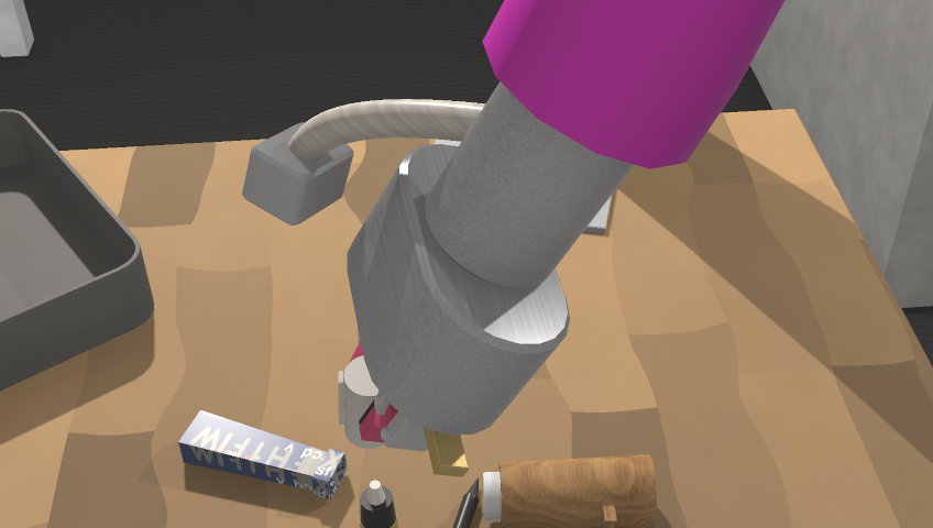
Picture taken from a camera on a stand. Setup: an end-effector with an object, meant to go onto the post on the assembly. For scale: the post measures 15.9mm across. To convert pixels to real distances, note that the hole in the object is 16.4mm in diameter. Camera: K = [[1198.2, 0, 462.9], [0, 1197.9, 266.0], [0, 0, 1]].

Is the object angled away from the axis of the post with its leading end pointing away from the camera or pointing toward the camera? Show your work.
If it were straight, the object would be seen about 42° from end-on
It's seen about 34° from end-on
Its top leans 42 - 34 = 8° toward the camera, so its leading end points away from the camera
Answer: away

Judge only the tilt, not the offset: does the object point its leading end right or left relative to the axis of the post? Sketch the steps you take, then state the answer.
Leading end at [368, 429]
30 mm back along its center line: [369, 387]
If it were straight, that would be at [363, 379]
The difference has a component of 4.8 px right
At about 2.49 px/mm, that's 4.8 / 2.49 = 1.9 mm
Its top leans asin(1.9 / 30) = 4° that way, so its leading end points left
Answer: left

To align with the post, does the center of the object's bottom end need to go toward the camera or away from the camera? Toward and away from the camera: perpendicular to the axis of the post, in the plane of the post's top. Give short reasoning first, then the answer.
Leading end at [368, 429], post at [375, 484]
Gap along the axis ≈ 28.7 mm
Pushed straight on, it lands at [372, 473]
Its miss has a component of 11.2 px away from the camera
Scale that way ≈ 1.79 px/mm
Offset = 11.2 / 1.79 = 6.3 mm
Answer: toward
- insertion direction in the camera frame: [0.02, 0.76, 0.65]
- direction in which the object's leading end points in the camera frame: [-0.07, 0.66, 0.75]
